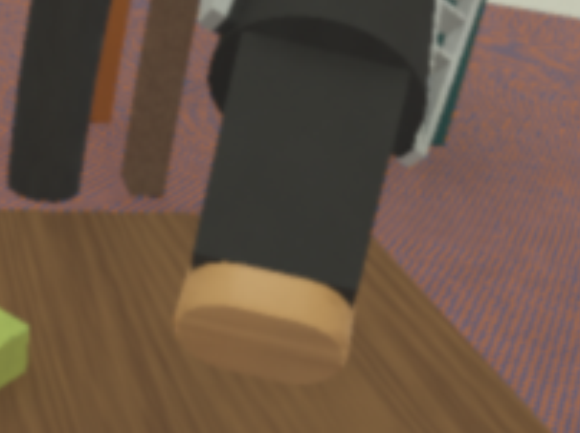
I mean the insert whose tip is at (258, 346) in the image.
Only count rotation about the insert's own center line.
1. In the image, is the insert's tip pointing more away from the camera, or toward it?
toward
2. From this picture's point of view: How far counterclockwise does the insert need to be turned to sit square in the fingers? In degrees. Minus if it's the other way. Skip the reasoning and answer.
-29
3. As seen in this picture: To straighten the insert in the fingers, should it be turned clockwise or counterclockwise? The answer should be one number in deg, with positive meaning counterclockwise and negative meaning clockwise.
-29
